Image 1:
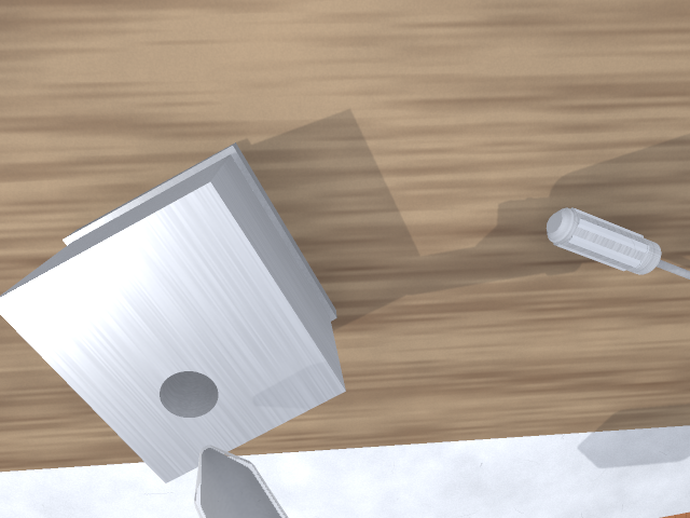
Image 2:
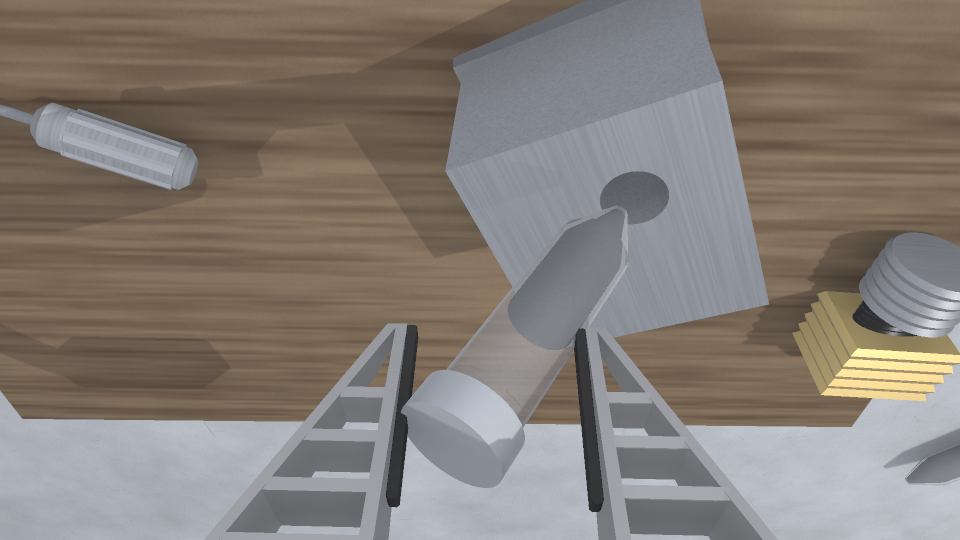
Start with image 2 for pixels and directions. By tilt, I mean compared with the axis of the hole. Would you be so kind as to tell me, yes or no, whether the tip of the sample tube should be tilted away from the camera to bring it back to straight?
No

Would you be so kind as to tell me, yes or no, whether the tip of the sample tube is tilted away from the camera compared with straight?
Yes

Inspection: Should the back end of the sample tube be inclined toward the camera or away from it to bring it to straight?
The back end should be inclined 8.5° away from the camera.

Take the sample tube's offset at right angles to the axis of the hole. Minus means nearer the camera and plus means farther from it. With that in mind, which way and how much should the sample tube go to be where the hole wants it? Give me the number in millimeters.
+9.5 mm

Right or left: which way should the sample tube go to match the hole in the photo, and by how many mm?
Right, 4.1 mm

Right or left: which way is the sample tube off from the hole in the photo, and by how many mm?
Left, 4.1 mm

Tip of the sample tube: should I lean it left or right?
Left.

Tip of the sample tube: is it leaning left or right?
Right.

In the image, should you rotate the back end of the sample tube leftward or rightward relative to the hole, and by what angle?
Rightward, 26.2°
